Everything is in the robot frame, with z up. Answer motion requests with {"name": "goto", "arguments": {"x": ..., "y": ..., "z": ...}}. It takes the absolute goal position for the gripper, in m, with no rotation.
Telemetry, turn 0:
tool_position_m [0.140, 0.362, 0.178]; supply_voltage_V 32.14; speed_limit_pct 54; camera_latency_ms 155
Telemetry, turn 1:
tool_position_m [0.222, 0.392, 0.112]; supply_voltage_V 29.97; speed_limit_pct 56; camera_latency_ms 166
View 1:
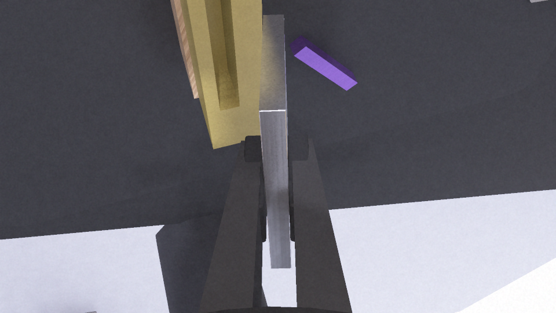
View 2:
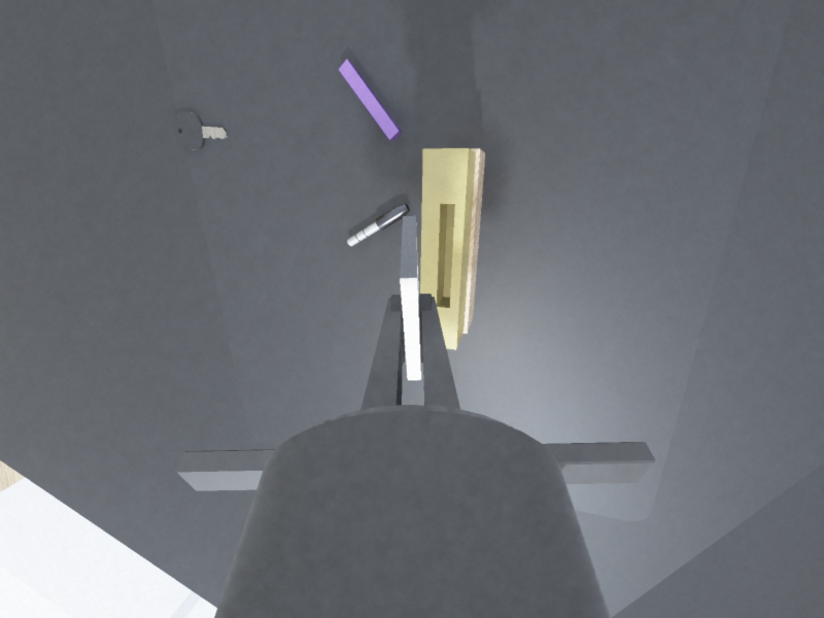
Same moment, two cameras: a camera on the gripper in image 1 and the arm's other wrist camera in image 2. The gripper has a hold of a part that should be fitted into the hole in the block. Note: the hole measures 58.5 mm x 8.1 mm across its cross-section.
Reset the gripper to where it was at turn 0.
{"name": "goto", "arguments": {"x": 0.140, "y": 0.362, "z": 0.178}}
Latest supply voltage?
29.97 V
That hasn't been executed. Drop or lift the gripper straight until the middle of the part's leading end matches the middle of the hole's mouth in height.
{"name": "goto", "arguments": {"x": 0.222, "y": 0.392, "z": 0.091}}
